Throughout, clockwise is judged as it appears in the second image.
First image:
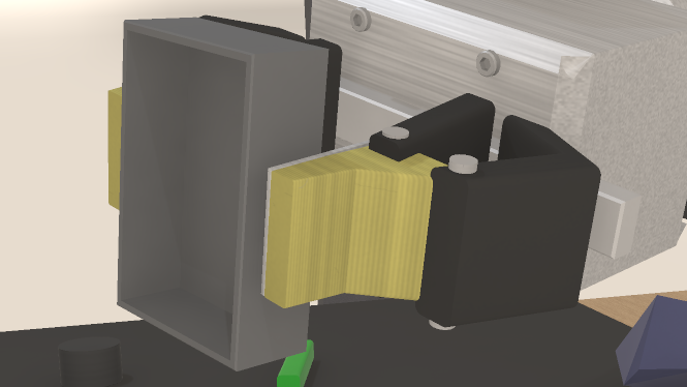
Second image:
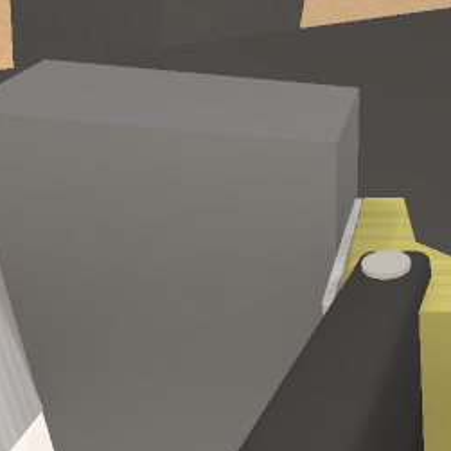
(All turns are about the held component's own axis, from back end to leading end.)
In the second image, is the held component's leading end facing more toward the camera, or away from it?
Away
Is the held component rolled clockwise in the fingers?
Yes
